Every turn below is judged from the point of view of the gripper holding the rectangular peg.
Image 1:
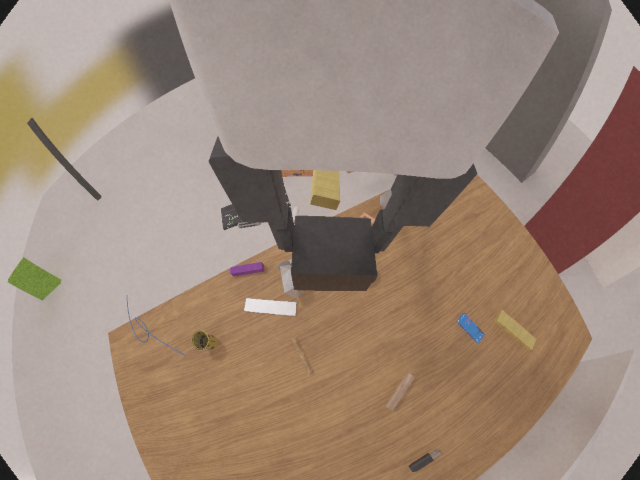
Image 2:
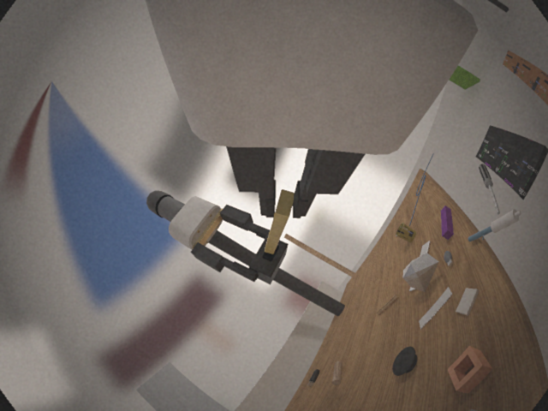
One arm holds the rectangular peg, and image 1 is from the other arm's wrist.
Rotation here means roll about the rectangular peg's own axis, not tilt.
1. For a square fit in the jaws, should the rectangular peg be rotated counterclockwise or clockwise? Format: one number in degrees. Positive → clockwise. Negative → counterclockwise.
-13
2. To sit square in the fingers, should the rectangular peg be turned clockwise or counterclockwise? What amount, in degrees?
Counterclockwise, 13°
